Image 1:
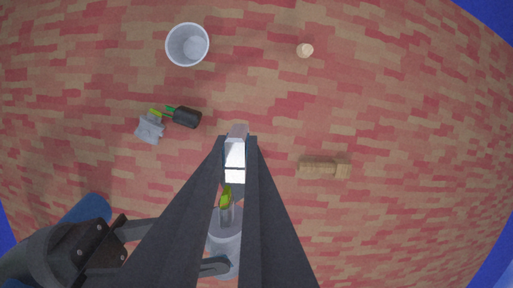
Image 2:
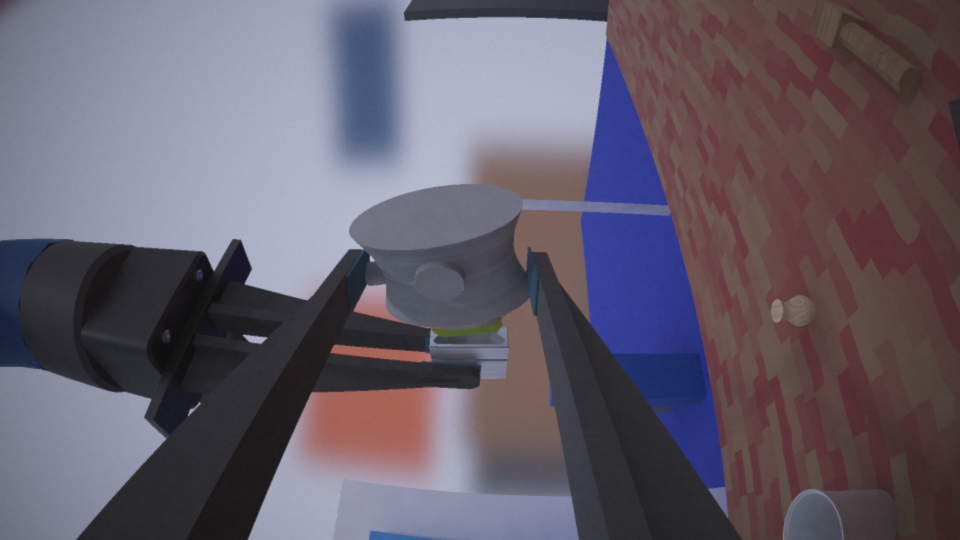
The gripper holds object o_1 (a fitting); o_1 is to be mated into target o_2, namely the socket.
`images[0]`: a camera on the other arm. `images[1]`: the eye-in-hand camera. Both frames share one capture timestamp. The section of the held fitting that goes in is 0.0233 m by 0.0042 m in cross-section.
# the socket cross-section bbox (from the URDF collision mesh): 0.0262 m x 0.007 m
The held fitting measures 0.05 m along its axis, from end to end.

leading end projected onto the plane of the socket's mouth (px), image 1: x=225, y=169
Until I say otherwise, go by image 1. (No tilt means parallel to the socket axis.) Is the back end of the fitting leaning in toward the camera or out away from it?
toward
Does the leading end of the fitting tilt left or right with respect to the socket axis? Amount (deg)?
right, 2°
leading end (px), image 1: x=226, y=190
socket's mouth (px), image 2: x=469, y=336
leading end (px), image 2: x=469, y=330
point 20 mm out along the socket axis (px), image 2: x=469, y=301
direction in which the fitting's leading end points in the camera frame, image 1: [0.03, -0.99, -0.17]
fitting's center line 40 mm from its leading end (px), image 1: x=227, y=246
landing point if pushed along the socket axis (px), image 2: x=469, y=353
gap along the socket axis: 13.5 mm
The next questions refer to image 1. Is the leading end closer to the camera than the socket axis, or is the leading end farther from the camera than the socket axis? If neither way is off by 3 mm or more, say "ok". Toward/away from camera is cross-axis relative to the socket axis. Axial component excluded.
ok
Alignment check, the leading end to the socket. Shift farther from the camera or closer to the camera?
closer
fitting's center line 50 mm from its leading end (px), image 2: x=432, y=215
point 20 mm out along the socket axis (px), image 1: x=238, y=200
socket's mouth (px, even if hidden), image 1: x=238, y=170
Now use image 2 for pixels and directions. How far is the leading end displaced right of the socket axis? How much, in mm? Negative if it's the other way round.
0.1
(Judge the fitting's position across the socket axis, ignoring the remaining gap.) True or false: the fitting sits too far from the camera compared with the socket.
False
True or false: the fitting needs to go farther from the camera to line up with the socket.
True
